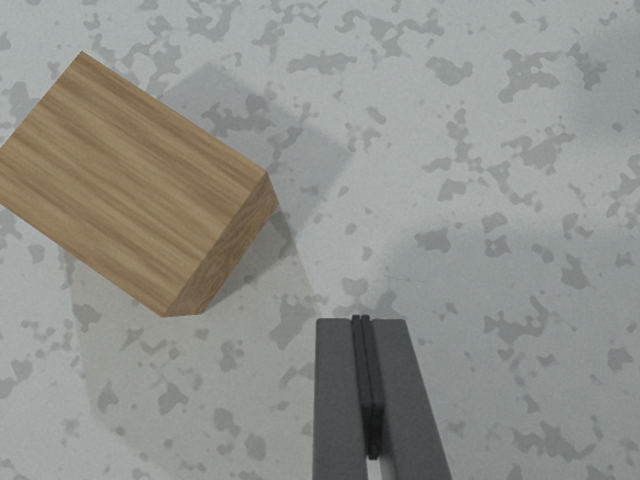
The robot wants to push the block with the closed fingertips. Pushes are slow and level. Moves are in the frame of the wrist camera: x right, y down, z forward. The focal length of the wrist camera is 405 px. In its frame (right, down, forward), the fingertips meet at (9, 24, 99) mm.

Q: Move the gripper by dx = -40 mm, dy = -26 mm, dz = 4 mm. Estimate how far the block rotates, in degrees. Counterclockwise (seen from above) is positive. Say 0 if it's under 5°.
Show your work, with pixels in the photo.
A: The push goes from (358, 339) to (200, 232).
In the photo, it goes mostly left.
The center of mass is at (147, 194). Projected to the push's height, it's at (132, 185).
The push's line passes through the center of mass.
Pushing left, through the center of mass, slides it with almost no turn.
Answer: 0
